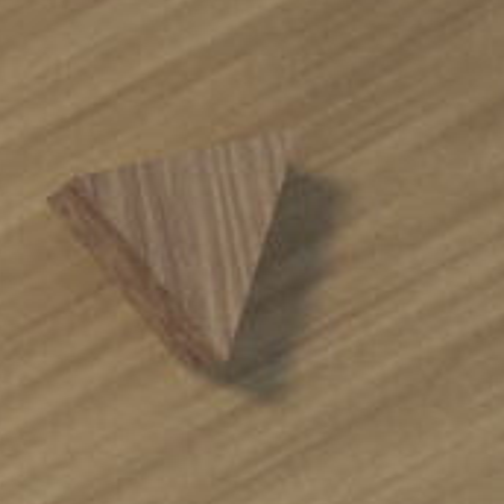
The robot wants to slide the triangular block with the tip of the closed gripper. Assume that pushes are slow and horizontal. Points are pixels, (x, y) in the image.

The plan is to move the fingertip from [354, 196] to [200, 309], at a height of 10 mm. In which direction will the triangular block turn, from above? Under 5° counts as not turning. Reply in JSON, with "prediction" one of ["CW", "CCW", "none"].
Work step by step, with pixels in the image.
In the image, it goes mostly left.
The center of mass is at [181, 232].
The push's line passes below the center of mass.
Pushing left, below the center of mass, turns it clockwise.
Answer: {"prediction": "CW"}
